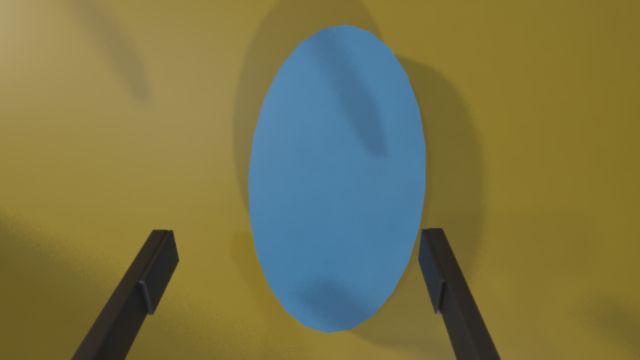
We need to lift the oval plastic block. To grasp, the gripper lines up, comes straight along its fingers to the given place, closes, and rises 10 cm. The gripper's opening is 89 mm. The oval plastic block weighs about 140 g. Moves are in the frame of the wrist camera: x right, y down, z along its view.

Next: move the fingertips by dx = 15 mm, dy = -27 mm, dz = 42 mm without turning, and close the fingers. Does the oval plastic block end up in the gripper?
Yes.

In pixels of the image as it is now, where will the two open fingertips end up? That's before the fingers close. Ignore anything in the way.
(238, 172) and (429, 171)
